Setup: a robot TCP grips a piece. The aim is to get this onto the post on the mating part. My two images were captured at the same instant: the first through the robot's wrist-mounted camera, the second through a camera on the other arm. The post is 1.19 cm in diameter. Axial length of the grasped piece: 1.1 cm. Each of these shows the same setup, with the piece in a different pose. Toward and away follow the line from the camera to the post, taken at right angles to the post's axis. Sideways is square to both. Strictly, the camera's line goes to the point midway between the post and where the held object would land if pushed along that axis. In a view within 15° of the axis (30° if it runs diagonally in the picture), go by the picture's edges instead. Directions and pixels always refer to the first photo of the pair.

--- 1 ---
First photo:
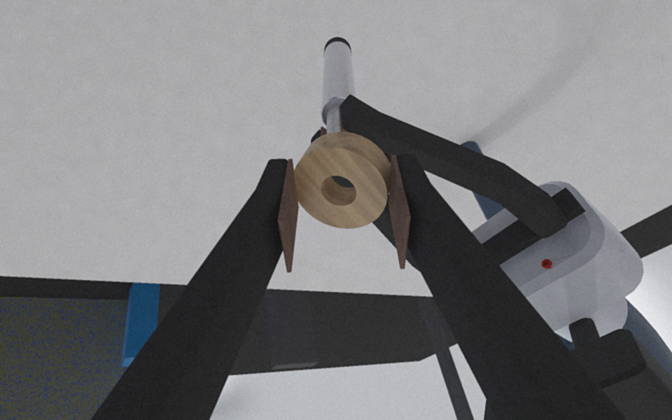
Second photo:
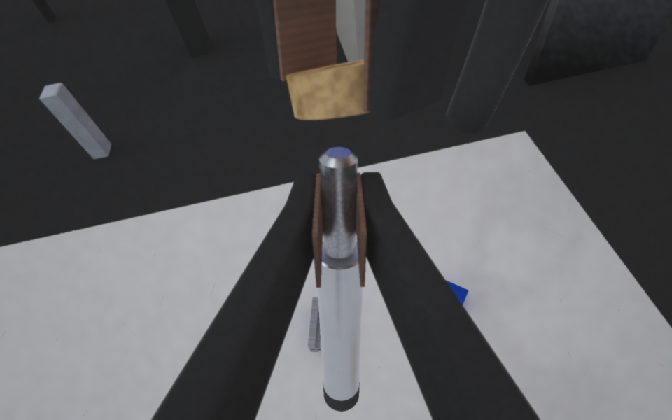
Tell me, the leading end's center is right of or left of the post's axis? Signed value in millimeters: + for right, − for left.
2.0

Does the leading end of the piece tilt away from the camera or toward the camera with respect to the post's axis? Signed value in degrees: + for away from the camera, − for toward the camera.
2

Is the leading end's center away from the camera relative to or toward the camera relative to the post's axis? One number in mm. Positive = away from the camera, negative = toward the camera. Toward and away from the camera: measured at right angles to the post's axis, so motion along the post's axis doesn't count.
-3.4

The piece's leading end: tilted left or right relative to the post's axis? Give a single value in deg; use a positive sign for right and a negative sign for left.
15

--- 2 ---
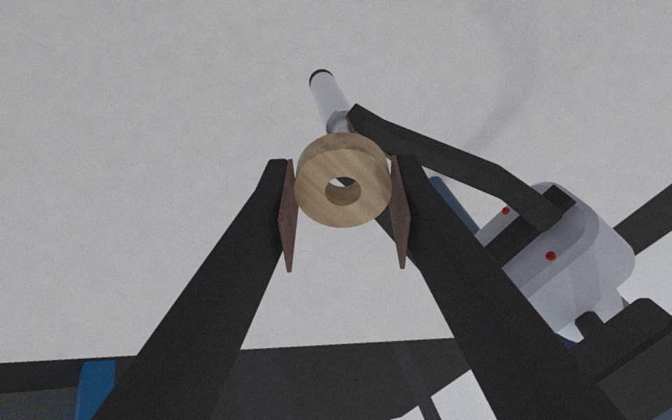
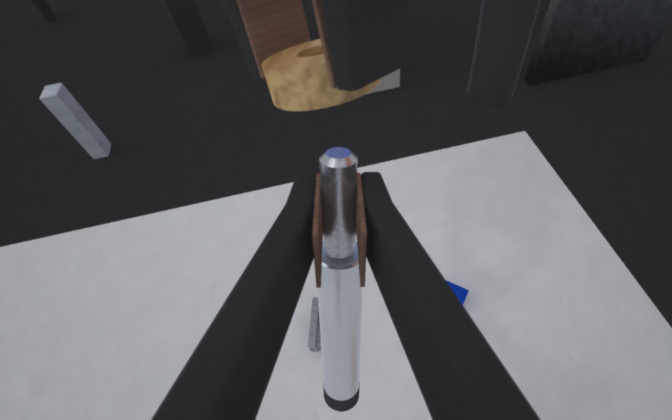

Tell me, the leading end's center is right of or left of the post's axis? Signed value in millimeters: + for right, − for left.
-7.3

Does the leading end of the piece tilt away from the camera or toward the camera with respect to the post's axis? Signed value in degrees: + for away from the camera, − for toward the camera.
-5

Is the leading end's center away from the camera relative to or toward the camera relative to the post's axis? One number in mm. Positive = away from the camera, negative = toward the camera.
-6.0

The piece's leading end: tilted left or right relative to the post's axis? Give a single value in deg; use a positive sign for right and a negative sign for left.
10

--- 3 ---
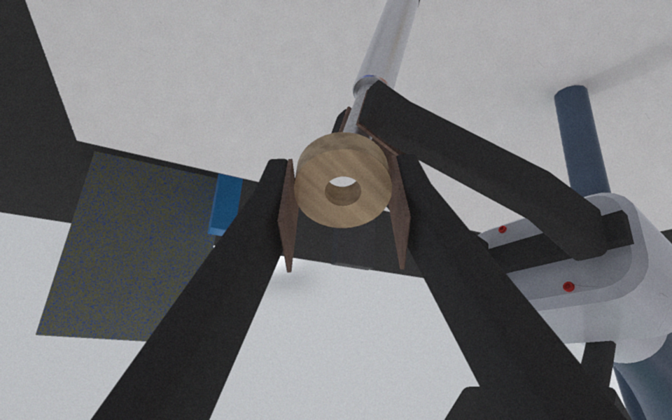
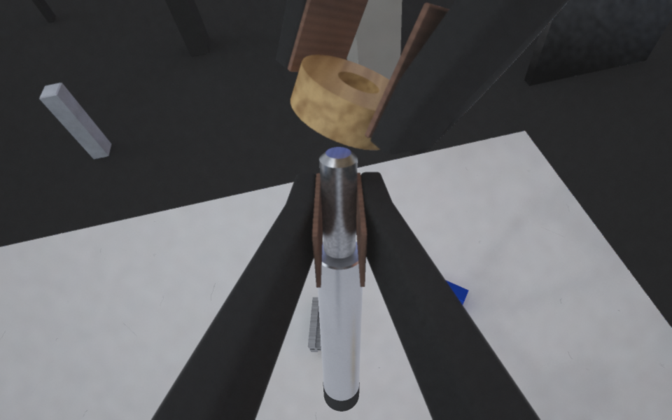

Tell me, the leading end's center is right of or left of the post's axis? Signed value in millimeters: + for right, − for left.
-0.8

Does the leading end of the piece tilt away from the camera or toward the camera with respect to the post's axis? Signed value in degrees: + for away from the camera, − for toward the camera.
18

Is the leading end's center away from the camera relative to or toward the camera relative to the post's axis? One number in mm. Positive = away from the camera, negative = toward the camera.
-2.4

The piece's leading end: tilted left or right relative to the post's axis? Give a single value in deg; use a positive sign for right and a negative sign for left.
-12

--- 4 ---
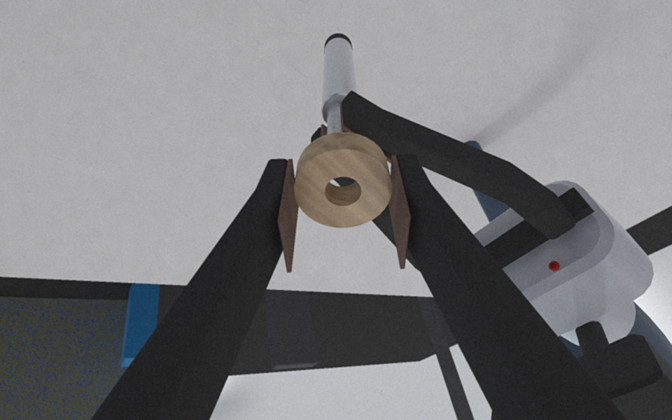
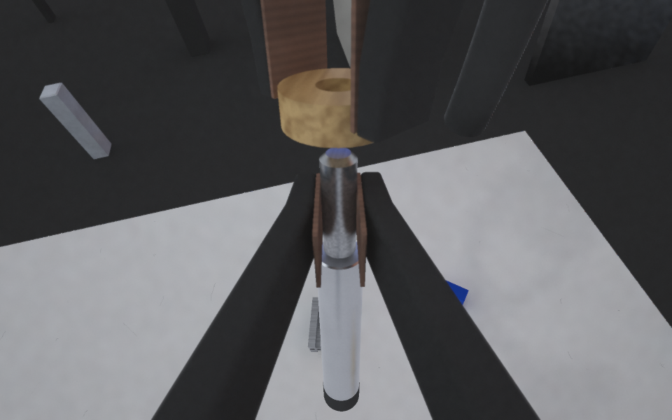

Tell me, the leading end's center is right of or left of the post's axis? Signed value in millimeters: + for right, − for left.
0.0

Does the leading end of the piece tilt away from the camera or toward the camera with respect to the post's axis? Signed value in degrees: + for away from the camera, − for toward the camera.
0

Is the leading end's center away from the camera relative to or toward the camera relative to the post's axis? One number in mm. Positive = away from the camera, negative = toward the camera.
0.0

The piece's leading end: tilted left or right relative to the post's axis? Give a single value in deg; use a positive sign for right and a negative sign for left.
0

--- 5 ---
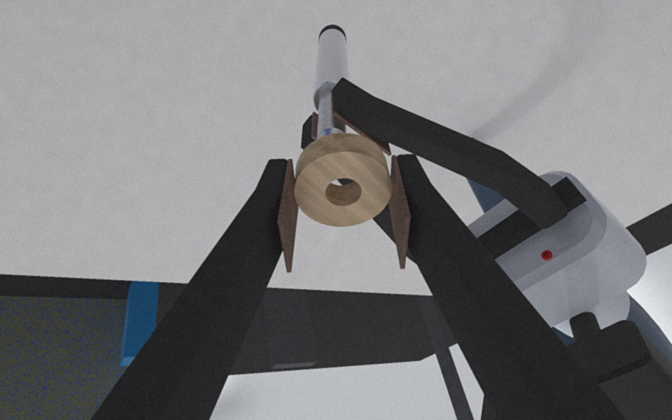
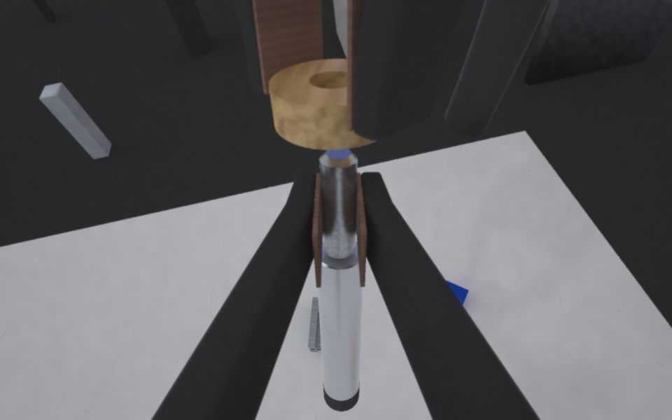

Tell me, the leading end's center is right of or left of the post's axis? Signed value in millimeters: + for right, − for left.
3.4

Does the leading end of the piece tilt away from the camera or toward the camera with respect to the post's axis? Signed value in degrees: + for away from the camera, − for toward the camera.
-3

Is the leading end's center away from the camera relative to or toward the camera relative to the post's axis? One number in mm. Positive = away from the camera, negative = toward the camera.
4.1

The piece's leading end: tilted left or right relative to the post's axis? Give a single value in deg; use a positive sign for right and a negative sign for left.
-2
